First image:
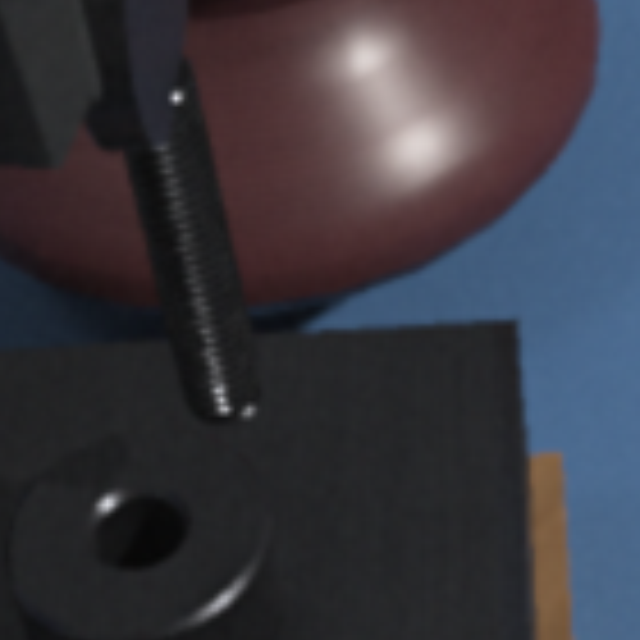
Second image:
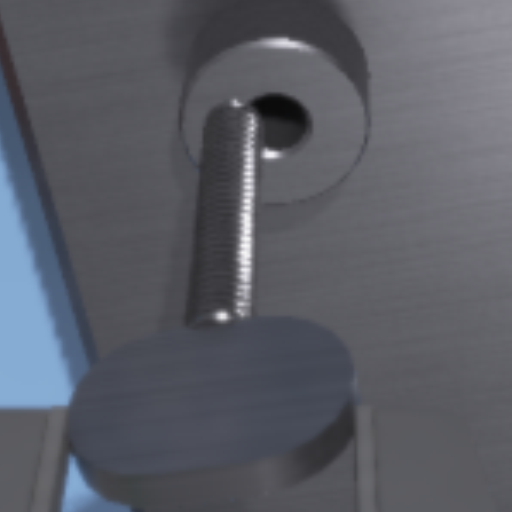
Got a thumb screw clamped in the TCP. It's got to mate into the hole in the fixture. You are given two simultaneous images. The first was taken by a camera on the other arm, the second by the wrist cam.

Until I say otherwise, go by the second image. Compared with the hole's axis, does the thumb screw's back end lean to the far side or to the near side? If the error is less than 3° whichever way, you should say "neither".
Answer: neither
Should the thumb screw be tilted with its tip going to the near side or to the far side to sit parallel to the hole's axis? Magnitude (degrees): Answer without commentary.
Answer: far side, 1°
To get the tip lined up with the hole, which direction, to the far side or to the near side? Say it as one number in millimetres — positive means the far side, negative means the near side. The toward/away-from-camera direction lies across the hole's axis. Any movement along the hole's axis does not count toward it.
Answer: +6.1
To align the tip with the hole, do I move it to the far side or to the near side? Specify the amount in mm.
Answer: far side, 6.1 mm
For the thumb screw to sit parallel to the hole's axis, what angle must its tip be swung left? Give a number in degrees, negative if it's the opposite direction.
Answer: 0
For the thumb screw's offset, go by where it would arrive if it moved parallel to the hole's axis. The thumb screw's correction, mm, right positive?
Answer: 3.4 mm
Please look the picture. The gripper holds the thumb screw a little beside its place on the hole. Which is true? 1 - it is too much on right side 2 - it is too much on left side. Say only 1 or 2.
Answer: 2
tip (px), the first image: (225, 396)
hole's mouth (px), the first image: (137, 527)
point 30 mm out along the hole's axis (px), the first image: (55, 186)
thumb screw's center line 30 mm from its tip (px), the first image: (138, 25)
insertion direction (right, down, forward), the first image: [0.04, 0.78, 0.62]
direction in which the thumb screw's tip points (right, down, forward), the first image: [0.07, 0.78, 0.62]
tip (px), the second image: (233, 125)
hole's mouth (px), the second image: (274, 126)
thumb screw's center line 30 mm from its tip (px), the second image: (215, 382)
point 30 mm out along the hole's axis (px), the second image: (264, 352)
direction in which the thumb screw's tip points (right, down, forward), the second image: [0.00, -0.40, 0.92]
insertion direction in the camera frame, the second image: [0.01, -0.38, 0.92]
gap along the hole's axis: 9.8 mm
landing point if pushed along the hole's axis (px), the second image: (239, 63)
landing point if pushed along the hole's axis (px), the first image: (245, 498)
